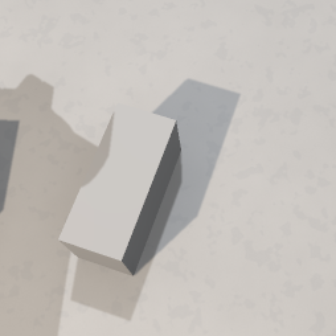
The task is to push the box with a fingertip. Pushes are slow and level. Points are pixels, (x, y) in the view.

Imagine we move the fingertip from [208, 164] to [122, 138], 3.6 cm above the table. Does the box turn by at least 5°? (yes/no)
yes

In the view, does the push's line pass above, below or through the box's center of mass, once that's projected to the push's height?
Above it

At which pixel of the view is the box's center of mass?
[125, 190]

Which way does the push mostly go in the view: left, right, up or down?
left
